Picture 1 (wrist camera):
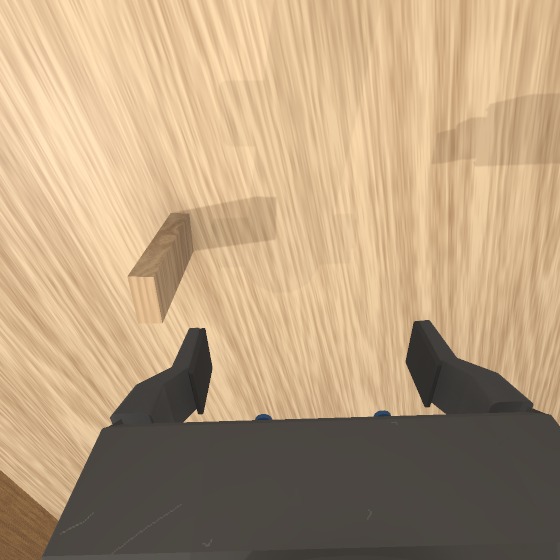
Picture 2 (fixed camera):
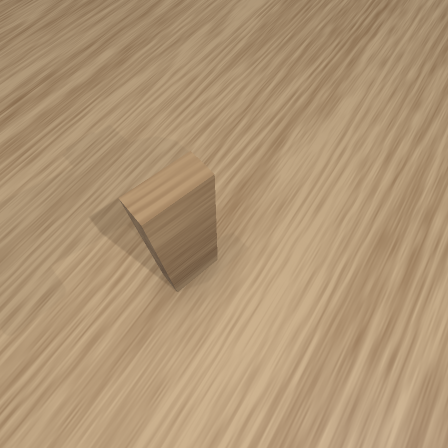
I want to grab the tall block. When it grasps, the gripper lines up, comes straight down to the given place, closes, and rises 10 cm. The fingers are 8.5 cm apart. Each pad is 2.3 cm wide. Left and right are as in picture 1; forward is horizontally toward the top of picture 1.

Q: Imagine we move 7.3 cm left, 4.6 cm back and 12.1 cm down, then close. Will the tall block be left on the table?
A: Yes
